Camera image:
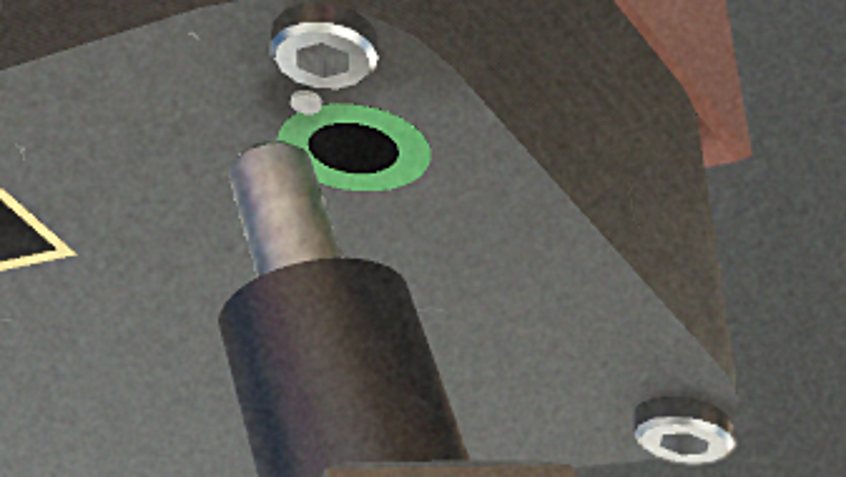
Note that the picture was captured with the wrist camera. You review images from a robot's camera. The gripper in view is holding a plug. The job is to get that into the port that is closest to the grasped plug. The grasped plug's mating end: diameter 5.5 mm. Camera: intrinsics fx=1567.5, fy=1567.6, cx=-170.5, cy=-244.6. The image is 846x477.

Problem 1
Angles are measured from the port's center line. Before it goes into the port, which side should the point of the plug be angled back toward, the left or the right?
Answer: It should be angled back toward the right.
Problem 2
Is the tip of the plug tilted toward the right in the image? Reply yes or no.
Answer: no
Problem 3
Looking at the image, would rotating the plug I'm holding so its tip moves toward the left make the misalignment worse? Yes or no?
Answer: Yes
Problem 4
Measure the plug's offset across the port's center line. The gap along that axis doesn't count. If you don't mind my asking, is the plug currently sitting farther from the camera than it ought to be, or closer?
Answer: closer
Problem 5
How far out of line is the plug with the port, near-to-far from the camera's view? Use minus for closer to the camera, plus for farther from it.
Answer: -1.5 mm
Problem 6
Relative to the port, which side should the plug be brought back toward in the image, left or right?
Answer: Right
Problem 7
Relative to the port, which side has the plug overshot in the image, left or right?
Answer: Left
